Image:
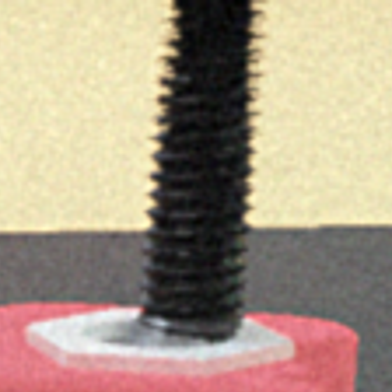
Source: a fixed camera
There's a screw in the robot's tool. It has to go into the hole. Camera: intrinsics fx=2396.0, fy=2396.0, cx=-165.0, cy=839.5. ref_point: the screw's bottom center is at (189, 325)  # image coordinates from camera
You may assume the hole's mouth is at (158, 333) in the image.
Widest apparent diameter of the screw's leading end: 107 px
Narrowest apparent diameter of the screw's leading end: 17 px
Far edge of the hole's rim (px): (159, 321)
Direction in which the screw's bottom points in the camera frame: [-0.03, 0.93, 0.36]
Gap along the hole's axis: 0.4 mm
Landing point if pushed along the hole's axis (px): (189, 328)
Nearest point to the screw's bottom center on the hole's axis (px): (158, 330)
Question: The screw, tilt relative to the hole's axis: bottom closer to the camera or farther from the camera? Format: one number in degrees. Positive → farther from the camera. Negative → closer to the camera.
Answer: -2
